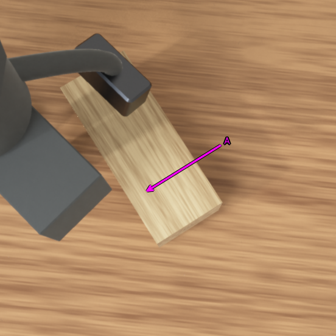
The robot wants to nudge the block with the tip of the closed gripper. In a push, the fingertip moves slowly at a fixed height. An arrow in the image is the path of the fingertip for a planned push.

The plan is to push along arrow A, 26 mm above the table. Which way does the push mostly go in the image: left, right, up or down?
left

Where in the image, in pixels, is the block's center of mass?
(141, 150)

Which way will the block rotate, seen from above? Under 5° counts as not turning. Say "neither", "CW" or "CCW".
CW
